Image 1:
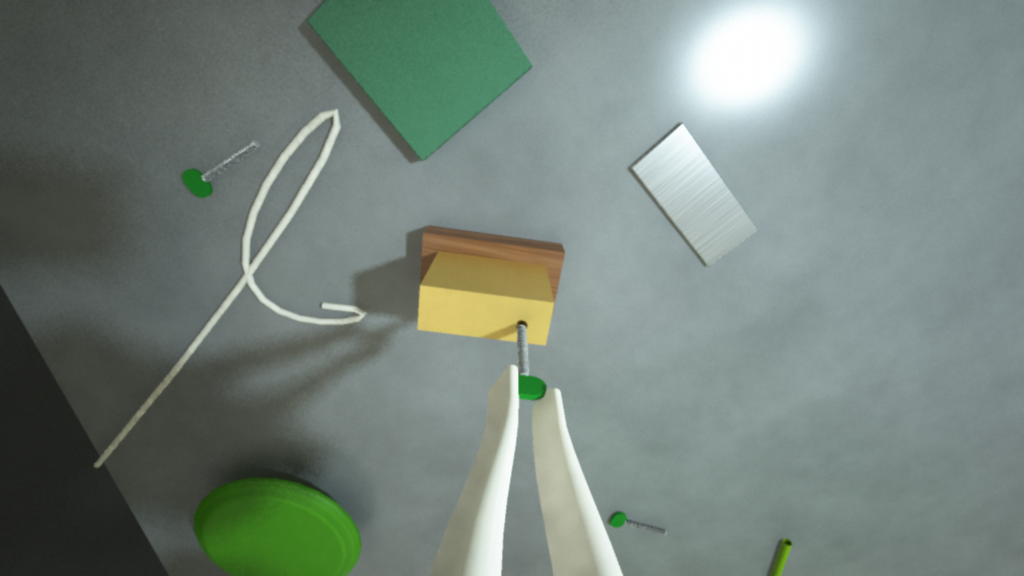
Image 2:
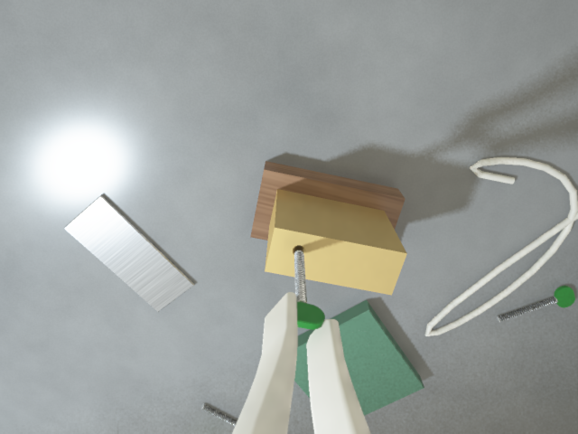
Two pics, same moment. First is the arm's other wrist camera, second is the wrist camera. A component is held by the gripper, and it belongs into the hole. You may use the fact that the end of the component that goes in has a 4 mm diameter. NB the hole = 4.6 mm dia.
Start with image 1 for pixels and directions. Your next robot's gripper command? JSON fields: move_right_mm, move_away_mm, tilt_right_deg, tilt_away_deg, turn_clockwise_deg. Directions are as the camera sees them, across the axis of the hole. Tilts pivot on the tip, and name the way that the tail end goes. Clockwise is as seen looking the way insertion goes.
{"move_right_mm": 0.0, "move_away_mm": 0.0, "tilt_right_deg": 0, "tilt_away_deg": 0, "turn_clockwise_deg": 0}
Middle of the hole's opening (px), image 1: (521, 325)
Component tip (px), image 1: (521, 328)
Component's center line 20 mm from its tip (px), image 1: (522, 354)
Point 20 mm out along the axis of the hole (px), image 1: (522, 350)
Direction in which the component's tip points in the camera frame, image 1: [0.00, -0.40, 0.92]
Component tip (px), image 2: (299, 254)
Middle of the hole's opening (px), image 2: (299, 250)
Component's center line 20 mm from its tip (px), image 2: (300, 280)
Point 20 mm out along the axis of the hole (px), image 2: (300, 276)
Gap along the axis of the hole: 0.28 cm
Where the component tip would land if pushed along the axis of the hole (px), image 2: (299, 250)
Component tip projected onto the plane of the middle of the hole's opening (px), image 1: (521, 325)

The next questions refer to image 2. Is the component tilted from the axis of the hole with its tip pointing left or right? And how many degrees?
0 degrees

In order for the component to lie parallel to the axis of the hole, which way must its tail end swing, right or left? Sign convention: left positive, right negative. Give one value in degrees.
0
